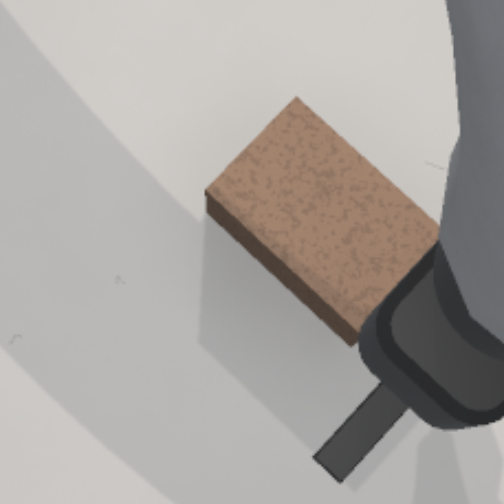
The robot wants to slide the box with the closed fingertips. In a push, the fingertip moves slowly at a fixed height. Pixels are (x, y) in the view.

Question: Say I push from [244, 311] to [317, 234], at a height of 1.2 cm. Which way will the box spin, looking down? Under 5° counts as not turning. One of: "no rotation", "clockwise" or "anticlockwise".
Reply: no rotation
